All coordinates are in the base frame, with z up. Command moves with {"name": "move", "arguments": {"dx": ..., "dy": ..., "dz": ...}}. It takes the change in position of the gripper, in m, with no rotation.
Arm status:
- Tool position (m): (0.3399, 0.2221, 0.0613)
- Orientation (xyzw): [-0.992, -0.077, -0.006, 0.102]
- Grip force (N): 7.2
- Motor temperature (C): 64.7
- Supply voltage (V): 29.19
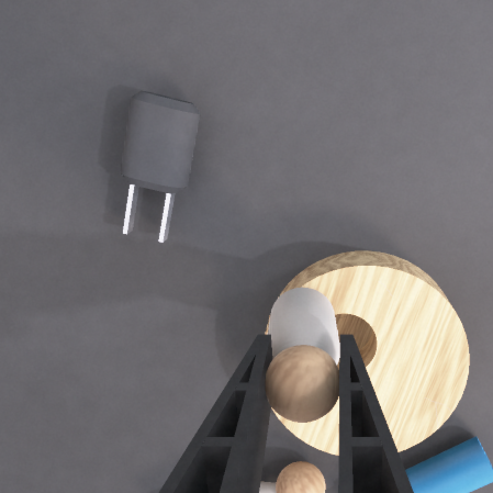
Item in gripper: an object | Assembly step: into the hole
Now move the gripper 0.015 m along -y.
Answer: {"name": "move", "arguments": {"dx": 0.0000, "dy": -0.0150, "dz": 0.0000}}
